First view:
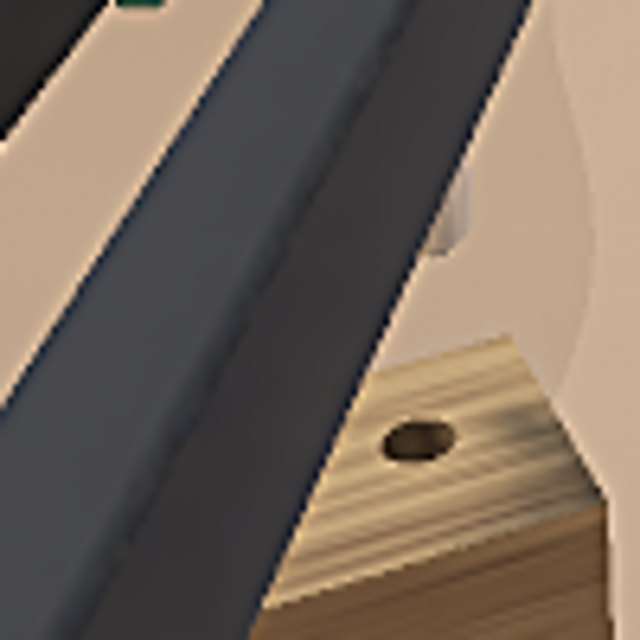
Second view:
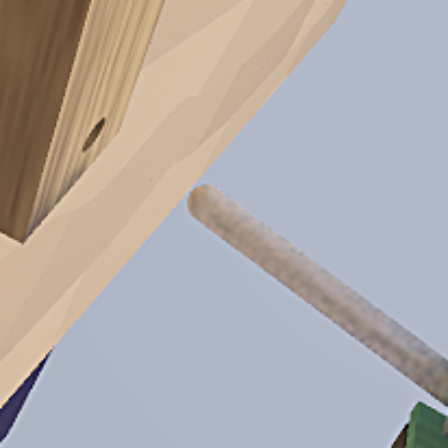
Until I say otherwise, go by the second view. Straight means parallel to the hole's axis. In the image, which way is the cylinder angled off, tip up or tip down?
Tip up

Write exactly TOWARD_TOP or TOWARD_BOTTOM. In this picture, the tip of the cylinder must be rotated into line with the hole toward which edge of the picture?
TOWARD_BOTTOM

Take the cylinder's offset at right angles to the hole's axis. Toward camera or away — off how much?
2 mm away from the camera.

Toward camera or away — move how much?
2 mm toward the camera.

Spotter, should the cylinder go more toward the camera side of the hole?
Yes

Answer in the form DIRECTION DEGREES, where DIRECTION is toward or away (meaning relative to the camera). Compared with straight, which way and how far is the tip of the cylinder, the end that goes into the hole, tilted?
away 8
